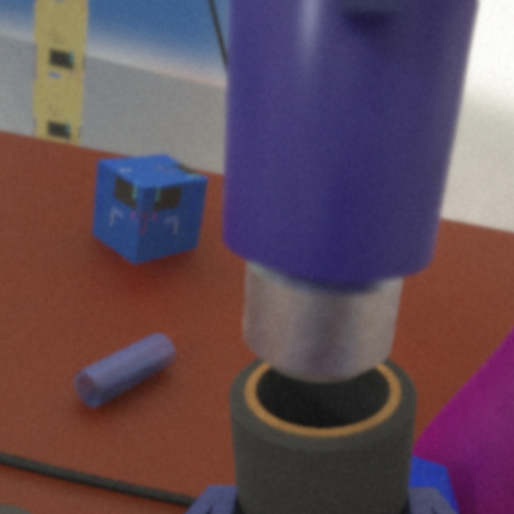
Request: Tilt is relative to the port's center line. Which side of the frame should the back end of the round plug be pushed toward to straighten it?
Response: Left

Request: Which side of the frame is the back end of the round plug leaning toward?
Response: Right

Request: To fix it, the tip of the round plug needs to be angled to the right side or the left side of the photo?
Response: It needs to be angled to the right side.

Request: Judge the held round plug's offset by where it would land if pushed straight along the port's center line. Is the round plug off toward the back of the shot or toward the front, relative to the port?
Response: Toward the front

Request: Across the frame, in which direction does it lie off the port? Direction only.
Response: left
